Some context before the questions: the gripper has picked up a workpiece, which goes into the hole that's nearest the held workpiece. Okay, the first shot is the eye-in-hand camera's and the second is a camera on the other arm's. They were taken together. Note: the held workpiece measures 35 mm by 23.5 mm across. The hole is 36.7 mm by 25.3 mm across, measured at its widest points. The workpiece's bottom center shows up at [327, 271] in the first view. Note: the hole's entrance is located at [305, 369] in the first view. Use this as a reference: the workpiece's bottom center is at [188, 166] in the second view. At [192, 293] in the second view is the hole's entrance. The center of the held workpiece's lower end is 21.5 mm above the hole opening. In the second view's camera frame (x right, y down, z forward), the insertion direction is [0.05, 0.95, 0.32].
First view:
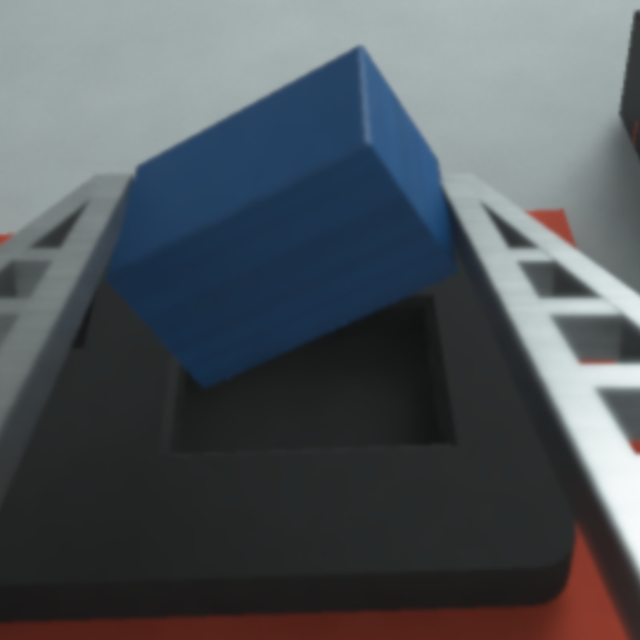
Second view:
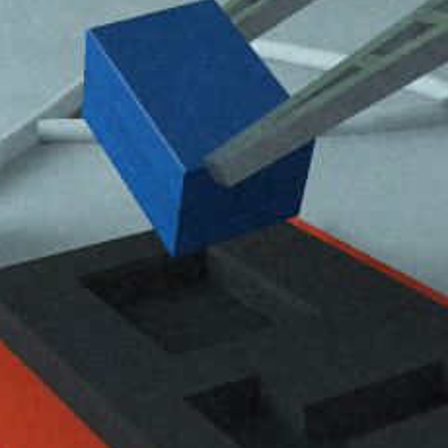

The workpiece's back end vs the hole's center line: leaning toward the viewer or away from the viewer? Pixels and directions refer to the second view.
Toward
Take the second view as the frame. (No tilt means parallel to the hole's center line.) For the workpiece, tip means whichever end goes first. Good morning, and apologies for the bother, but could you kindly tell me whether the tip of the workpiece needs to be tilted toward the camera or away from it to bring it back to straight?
Toward
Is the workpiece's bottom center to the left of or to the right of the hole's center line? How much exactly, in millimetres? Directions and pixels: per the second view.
Right, 1 mm
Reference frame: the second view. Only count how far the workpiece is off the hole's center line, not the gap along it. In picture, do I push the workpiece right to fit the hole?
No
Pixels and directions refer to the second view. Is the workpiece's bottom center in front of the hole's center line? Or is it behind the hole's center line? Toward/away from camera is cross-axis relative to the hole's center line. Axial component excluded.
Behind
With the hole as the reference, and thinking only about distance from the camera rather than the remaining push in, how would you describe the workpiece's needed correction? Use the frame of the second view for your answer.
Closer to the camera
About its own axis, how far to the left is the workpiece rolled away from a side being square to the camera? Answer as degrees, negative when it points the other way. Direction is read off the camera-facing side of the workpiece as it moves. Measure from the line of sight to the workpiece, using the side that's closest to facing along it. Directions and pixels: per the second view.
-33
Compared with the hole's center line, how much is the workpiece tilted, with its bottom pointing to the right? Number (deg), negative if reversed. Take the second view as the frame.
-8
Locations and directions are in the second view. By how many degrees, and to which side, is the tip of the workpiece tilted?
8° to the left
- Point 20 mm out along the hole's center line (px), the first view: [298, 265]
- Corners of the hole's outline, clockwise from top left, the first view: [184, 310], [425, 300], [446, 438], [168, 448]
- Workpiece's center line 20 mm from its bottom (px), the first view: [240, 158]
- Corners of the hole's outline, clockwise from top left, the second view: [81, 278], [206, 245], [311, 310], [175, 351]
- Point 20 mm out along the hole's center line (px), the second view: [183, 183]
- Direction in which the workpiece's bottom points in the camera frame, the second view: [-0.14, 0.69, 0.71]
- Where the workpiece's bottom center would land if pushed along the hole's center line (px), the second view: [197, 282]
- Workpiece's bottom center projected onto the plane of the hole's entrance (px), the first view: [332, 385]
